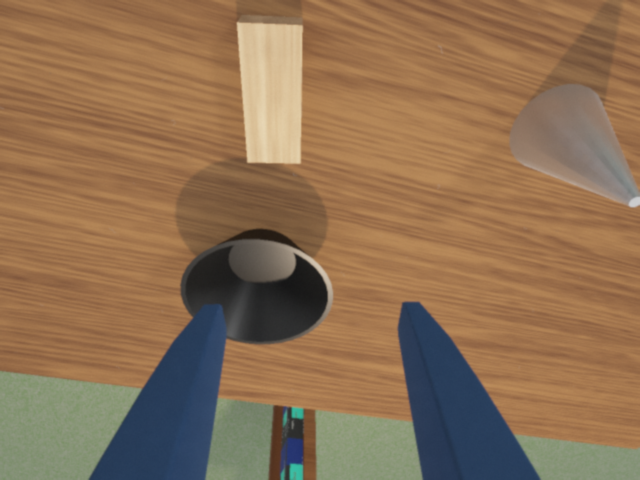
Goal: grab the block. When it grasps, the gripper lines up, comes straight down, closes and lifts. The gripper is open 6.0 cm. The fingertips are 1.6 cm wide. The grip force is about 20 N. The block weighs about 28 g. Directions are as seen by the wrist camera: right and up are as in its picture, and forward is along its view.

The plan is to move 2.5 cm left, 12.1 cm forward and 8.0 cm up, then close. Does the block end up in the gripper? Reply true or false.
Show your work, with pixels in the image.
Open fingertips: (228, 154) and (323, 153)
Their height above the table: 0.9 cm
Way in: clear.
The fingers overlap it by 1.0 cm from their tips.
Width at the pads: 3.2 cm
Once gripped, the pads press on it head-on.
Weight: about 28 g
Center of mass: (273, 94), 3.6 cm horizontally from the middle of where it's gripped
The pads can hold that.
Answer: true

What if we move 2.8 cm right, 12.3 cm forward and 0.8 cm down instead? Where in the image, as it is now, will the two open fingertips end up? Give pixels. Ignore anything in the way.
(312, 294) and (405, 292)

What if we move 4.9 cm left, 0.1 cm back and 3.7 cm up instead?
(78, 207) and (257, 205)

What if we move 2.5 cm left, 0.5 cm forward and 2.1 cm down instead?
(157, 375) and (327, 372)

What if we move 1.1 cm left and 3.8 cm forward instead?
(219, 300) and (358, 298)

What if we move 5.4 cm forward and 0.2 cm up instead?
(250, 292) and (377, 290)

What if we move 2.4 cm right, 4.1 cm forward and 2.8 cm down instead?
(300, 363) and (436, 361)
